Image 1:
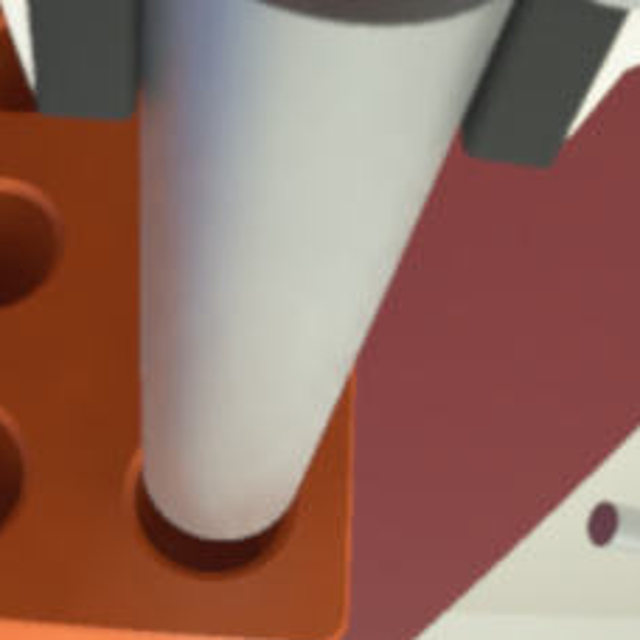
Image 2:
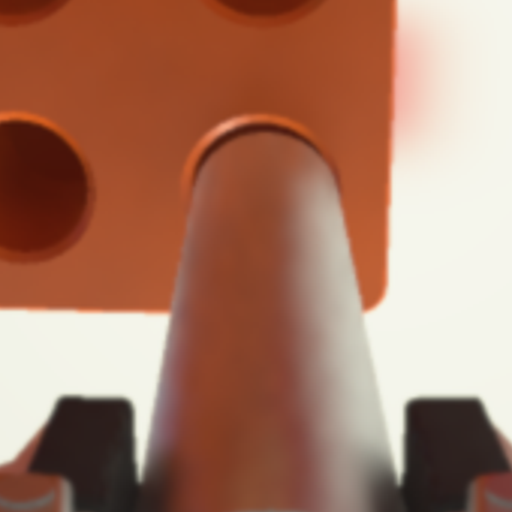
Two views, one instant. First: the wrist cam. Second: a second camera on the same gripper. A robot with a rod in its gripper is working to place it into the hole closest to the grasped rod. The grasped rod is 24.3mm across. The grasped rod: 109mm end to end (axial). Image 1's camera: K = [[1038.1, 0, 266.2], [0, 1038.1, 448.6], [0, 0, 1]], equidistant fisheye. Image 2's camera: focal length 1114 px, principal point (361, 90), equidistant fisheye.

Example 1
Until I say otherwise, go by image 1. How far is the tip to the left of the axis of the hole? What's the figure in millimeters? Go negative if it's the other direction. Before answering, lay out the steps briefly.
Tip at (221, 462), hole at (211, 495)
Gap along the axis ≈ 11.1 mm
Pushed straight in, it lands at (217, 484)
Its miss has a component of 4.0 px right
Scale that way ≈ 6.14 px/mm
Offset = 4.0 / 6.14 = 0.7 mm
So: -0.7

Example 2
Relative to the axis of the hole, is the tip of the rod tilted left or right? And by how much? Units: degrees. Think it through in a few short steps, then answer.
Tip at (221, 462)
50 mm back along its center line: (252, 314)
If it were straight, that would be at (249, 313)
The difference has a component of 2.6 px right
At about 9.23 px/mm, that's 2.6 / 9.23 = 0.3 mm
Its back end leans asin(0.3 / 50) = 0° that way
So: 0°

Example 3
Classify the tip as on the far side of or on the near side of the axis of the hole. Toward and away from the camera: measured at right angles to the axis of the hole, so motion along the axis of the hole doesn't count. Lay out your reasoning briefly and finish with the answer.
Image 1: tip at (221, 462), hole at (211, 495)
Image 2: tip at (265, 202), hole at (261, 193)
Let g be the gap along the axis, d the offset away from image 1's camera, and s the offset to the right in image 1
s ≈ 0.6 mm
In image 1 it looks 5.1 mm out along the axis: 0.3 g + 0.95 d - 0.01 s = 5.1
In image 2 it looks 1.6 mm out along the axis: 0.3 g - 0.95 d + 0.08 s = 1.6
Solving: g = 11.1 mm, d = 1.9 mm
So: far side
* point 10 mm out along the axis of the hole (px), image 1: (214, 476)
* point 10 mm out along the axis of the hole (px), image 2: (260, 211)
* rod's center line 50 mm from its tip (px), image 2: (266, 327)
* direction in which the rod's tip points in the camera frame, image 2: [-0.08, -0.22, 0.97]
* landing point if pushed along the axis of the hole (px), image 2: (265, 183)
